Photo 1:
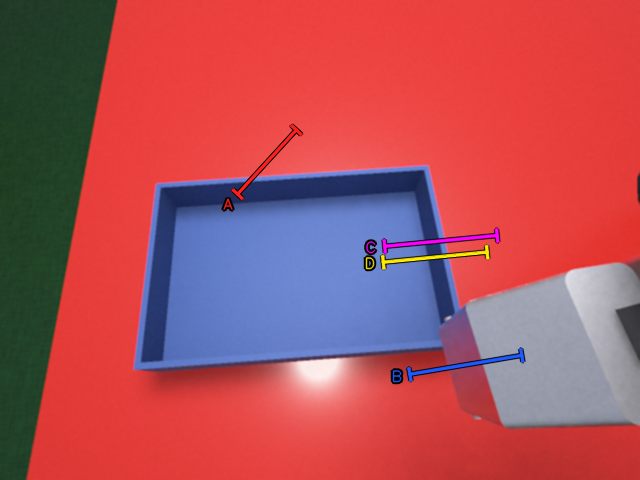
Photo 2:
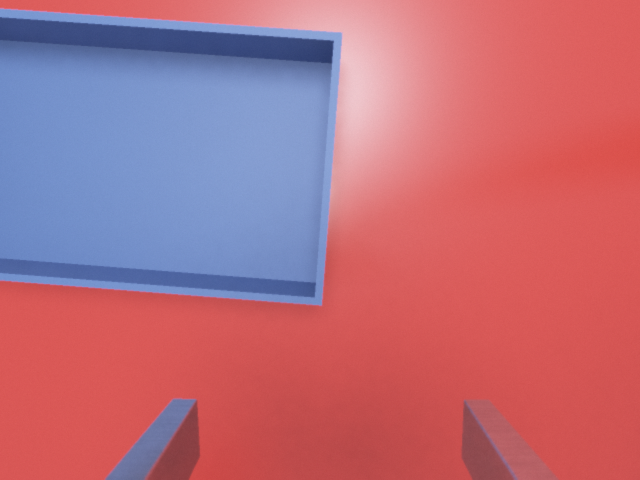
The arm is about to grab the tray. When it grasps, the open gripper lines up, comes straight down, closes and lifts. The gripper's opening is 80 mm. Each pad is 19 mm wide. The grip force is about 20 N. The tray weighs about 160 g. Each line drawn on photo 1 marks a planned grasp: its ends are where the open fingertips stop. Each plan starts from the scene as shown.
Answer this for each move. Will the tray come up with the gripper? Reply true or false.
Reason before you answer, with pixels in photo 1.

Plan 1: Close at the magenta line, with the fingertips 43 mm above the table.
Open fingertips: (384, 246) and (497, 235)
Way in: clear.
Between the pads: nothing. They close 7 mm short of it.
Answer: false

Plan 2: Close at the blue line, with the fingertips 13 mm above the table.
Open fingertips: (409, 374) and (521, 355)
Way in: clear.
Between the pads: nothing. They close 2 mm to the side of it.
Answer: false

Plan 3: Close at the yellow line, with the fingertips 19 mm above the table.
Open fingertips: (383, 262) and (487, 252)
Way in: clear.
The fingers overlap it by 18 mm from their tips.
Width at the pads: 3 mm
Once gripped, the pads press on it head-on.
Weight: about 160 g
Center of mass: (299, 267), 105 mm horizontally from the middle of where it's gripped
The pads can hold that.
Answer: true
